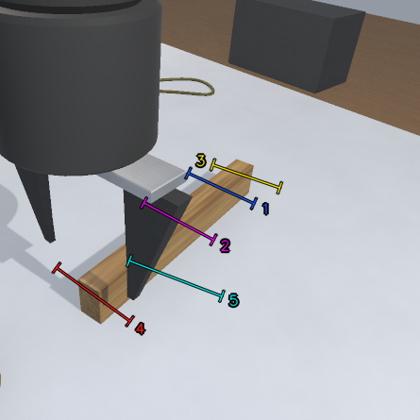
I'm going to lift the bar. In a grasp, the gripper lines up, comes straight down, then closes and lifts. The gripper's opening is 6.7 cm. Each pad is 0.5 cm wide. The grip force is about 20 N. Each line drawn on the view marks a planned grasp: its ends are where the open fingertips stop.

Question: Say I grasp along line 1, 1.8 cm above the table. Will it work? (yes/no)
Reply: yes
